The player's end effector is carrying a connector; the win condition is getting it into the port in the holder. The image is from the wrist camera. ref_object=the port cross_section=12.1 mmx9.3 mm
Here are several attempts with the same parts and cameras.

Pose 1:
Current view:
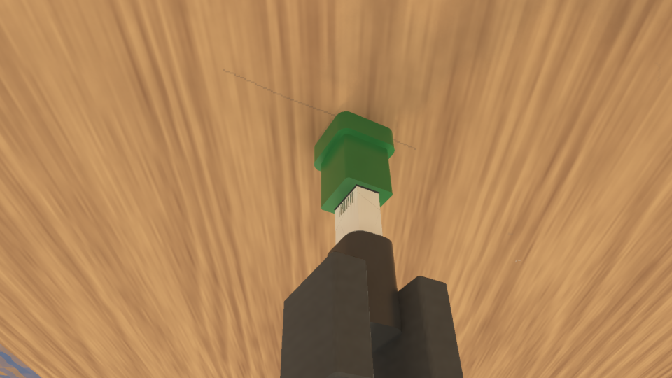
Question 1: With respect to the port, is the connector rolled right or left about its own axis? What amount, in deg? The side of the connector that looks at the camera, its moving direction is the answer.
0.0°

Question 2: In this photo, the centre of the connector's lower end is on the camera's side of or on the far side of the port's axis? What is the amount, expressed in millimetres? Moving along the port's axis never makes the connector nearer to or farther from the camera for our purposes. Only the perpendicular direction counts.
0 mm

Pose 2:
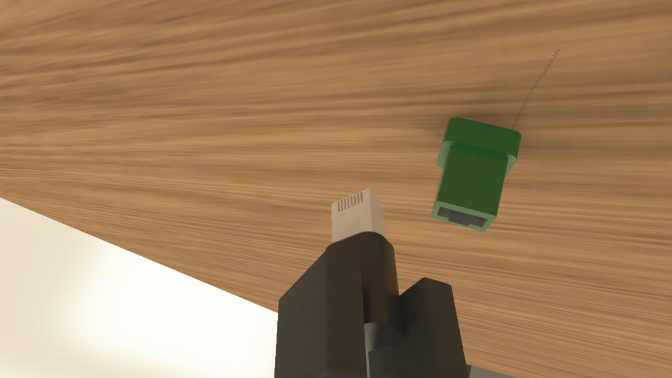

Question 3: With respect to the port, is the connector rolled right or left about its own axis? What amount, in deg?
32.7° left

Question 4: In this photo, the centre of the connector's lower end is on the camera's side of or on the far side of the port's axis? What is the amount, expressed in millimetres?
1 mm to the far side

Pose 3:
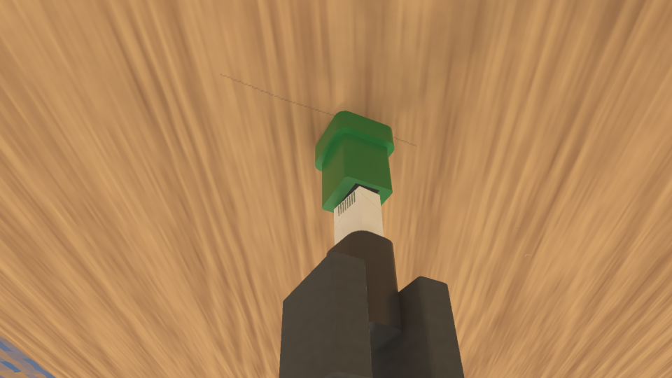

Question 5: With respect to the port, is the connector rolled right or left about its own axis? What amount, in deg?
8.4° right

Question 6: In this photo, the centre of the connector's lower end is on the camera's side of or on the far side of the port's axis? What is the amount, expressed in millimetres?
0 mm
